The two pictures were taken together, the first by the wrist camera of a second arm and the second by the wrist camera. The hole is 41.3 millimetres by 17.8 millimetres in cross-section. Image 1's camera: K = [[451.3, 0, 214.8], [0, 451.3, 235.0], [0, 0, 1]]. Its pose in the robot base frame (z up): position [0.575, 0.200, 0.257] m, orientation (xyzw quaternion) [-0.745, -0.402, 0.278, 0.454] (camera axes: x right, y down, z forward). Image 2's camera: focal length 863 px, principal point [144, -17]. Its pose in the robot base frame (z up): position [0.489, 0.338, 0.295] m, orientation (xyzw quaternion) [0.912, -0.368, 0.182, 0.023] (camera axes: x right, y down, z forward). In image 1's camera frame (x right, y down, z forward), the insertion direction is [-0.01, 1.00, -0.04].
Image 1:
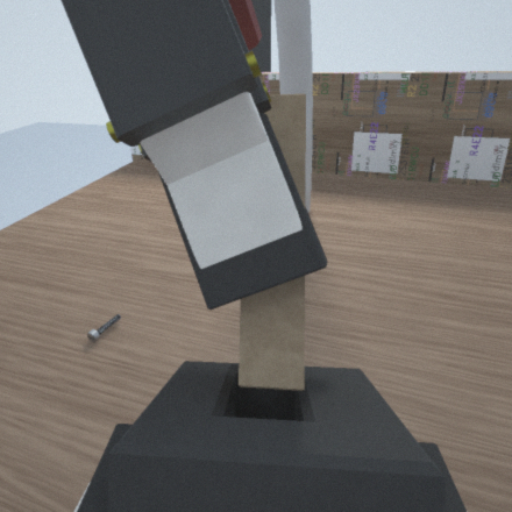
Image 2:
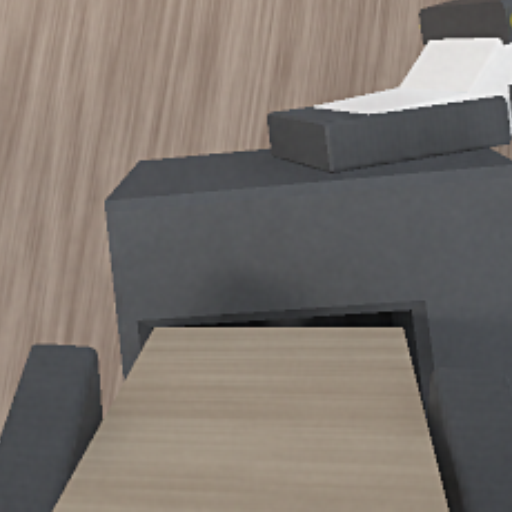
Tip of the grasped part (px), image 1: [274, 373]
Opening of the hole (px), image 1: [264, 387]
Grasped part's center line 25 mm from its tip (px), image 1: [275, 276]
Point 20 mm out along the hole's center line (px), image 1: [265, 309]
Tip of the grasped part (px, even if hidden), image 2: [278, 374]
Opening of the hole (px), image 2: [286, 380]
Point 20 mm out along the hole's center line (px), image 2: [291, 442]
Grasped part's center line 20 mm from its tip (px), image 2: [270, 435]
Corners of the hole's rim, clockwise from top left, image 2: [150, 332], [413, 314], [429, 431], [163, 445]
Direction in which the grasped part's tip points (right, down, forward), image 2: [0.21, 0.04, 0.98]
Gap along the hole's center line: 3.5 mm
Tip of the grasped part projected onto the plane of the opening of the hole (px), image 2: [278, 365]
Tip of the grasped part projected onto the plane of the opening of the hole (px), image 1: [273, 386]
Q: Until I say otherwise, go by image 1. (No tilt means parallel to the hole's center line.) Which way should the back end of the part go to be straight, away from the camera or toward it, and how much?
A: Toward the camera, 4.1 degrees.
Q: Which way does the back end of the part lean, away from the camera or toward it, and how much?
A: Away from the camera, 4.1 degrees.
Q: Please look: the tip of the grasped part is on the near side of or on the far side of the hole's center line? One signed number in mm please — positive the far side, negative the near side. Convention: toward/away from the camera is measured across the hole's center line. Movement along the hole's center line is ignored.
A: 1.0
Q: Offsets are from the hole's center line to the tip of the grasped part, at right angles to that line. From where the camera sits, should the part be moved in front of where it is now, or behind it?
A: in front
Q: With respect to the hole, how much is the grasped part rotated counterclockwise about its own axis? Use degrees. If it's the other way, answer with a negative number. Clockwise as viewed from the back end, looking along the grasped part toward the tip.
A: -2.4
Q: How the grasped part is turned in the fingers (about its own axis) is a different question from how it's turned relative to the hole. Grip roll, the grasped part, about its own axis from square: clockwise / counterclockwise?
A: Counterclockwise
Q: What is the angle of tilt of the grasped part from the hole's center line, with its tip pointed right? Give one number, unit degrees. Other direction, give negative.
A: -0.3
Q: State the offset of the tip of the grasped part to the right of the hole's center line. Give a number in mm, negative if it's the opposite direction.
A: 2.5
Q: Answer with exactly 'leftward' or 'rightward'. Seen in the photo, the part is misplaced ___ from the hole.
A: rightward
